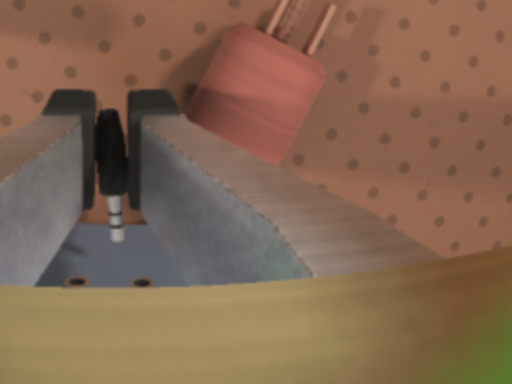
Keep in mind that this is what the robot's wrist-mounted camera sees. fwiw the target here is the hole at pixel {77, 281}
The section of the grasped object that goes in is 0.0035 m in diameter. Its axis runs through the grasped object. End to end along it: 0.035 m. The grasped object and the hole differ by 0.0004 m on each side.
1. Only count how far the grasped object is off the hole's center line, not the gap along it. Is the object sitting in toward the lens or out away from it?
out
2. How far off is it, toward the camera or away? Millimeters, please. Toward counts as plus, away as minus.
-4.8 mm
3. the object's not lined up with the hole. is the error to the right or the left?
to the right
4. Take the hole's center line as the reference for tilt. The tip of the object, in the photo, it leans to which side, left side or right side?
right
